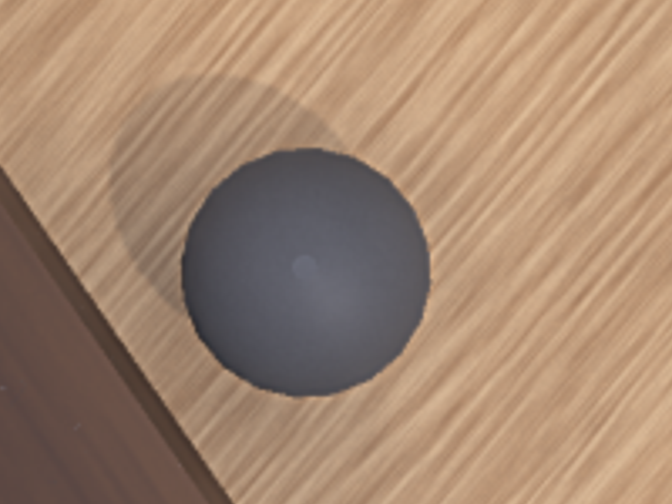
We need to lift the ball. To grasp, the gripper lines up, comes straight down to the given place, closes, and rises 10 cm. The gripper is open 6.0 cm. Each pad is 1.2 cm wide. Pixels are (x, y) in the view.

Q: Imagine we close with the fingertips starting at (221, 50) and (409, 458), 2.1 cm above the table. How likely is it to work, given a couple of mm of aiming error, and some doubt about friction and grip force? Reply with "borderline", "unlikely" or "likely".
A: borderline
